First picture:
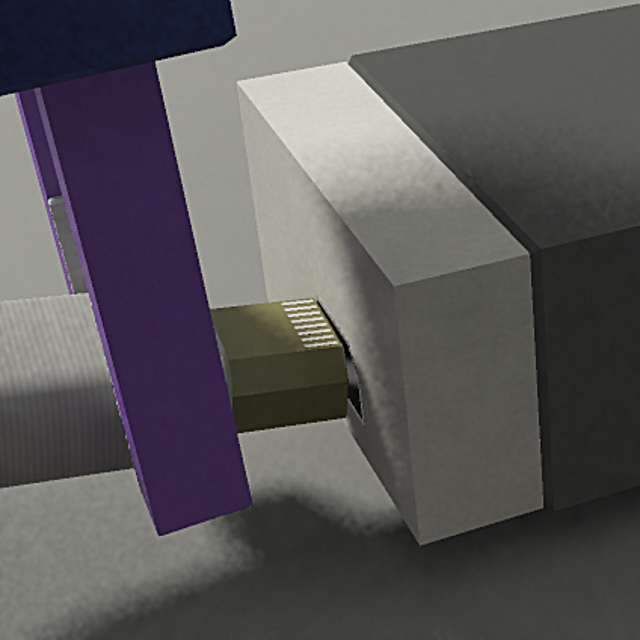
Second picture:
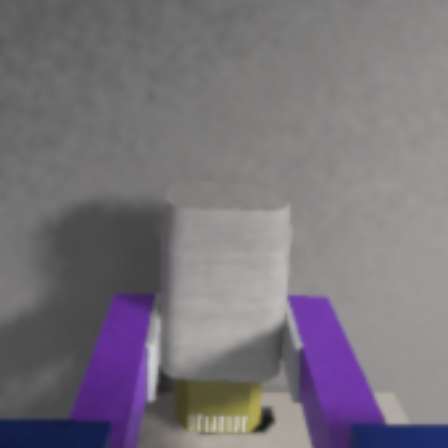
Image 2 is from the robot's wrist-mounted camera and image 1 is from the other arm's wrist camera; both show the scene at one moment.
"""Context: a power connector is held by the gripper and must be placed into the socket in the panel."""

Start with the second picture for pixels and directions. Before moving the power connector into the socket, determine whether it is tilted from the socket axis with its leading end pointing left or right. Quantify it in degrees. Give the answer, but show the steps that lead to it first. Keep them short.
Leading end at x=217, y=419
30 mm back along its center line: x=223, y=276
If it were straight, that would be at x=220, y=266
The difference has a component of 3.2 px right
At about 5.76 px/mm, that's 3.2 / 5.76 = 0.6 mm
Its tail end leans asin(0.6 / 30) = 1° that way, so its leading end points left
Answer: Left, 1°

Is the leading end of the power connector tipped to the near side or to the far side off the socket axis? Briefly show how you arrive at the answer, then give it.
If it were straight, the power connector would be seen about 58° from end-on
It's seen about 50° from end-on
Its tail end leans 58 - 50 = 8° to the near side, so its leading end points to the far side
Answer: Far side

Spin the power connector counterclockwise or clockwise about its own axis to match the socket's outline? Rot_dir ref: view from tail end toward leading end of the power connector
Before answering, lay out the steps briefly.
Across its leading end, its midline runs from x=175, y=418 to x=259, y=420
Matched to the socket, that would run from x=175, y=419 to x=259, y=419
So it's rolled about 2° clockwise
Answer: Counterclockwise

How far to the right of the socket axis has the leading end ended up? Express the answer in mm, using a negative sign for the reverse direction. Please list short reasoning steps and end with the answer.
Leading end at x=217, y=419, socket at x=231, y=420
Gap along the axis ≈ 1.6 mm
Pushed straight in, it lands at x=217, y=427
Its miss has a component of 13.9 px left
Scale that way ≈ 5.34 px/mm
Offset = 13.9 / 5.34 = 2.6 mm
Answer: -2.6

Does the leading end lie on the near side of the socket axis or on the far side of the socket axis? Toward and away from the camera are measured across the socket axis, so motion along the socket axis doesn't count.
Near side

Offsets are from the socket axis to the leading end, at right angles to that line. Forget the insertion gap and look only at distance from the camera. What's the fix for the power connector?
Move it away from the camera.
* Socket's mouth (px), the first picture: x=336, y=353
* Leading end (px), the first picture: x=328, y=351
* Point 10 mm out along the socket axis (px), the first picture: x=248, y=376
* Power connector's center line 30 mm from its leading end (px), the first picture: x=40, y=387
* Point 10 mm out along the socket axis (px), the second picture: x=232, y=371
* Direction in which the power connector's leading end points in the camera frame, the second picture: [-0.03, 0.94, 0.34]
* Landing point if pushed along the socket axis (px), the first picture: x=342, y=347

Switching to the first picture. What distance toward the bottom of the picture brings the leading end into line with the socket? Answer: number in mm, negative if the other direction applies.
0.5

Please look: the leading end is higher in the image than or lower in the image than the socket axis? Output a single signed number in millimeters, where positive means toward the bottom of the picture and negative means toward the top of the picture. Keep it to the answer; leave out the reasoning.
-0.5
